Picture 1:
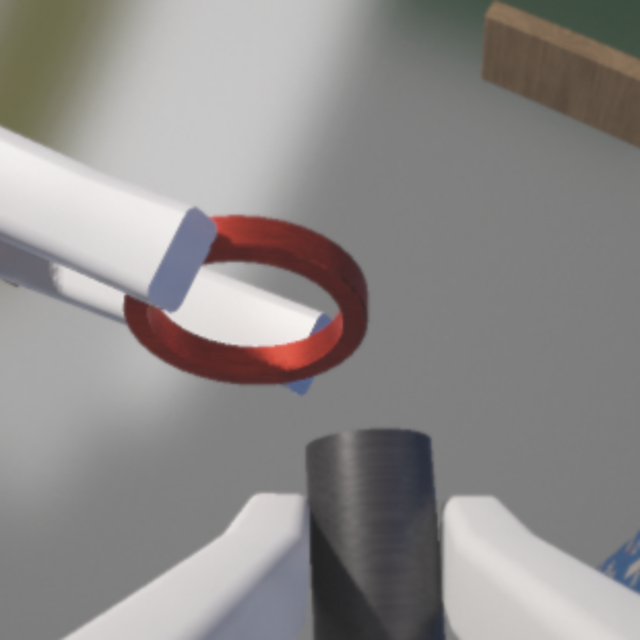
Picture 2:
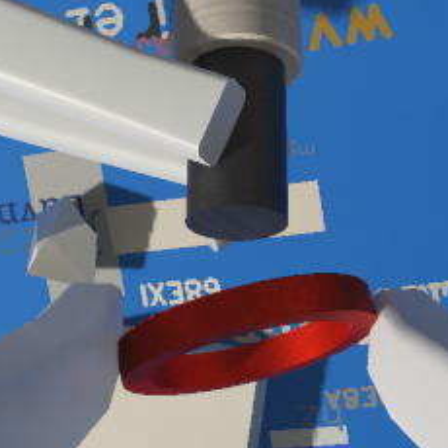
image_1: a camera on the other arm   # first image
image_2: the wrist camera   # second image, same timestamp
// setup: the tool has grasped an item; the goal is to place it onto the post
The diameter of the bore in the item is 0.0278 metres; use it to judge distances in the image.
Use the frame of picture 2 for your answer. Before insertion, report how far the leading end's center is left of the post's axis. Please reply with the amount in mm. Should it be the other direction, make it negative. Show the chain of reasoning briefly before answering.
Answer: Leading end at (242, 321), post at (236, 223)
Gap along the axis ≈ 20.5 mm
Pushed straight on, it lands at (244, 181)
Its miss has a component of 7.1 px right
Scale that way ≈ 6.67 px/mm
Offset = 7.1 / 6.67 = 1.1 mm
Answer: -1.1
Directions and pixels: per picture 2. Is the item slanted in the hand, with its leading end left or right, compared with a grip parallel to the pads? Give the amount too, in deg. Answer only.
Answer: left, 15°
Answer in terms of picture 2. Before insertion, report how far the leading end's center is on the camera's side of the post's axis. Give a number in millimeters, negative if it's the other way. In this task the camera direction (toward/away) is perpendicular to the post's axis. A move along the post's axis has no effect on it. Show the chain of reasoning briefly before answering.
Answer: Picture 2: leading end at (242, 321), post at (236, 223)
Picture 1: leading end at (244, 322), post at (368, 445)
Let g be the gap along the axis, d the offset away from picture 2's camera, and s the offset to the right in picture 2
s ≈ 1.1 mm
In picture 2 it looks 13.2 mm out along the axis: 0.94 g + 0.35 d = 13.2
In picture 1 it looks -16.2 mm across the axis (right is positive): 0.96 d + 0.29 s = -16.2
Solving: g = 20.4 mm, d = -17.2 mm
Answer: 17.2
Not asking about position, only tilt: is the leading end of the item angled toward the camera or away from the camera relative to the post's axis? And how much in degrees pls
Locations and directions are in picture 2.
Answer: 0°
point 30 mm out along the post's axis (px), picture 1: (352, 234)
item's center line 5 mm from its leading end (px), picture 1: (247, 294)
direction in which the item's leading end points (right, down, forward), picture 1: [-0.08, 0.80, -0.59]
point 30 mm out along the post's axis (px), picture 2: (232, 412)
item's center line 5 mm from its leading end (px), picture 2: (251, 356)
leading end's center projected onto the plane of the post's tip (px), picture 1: (249, 463)
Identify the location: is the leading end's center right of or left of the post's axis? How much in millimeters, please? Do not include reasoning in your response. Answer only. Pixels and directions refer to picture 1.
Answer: left, 15.8 mm
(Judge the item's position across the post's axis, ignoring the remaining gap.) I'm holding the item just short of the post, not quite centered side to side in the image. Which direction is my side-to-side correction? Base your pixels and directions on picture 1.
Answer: Rightward.
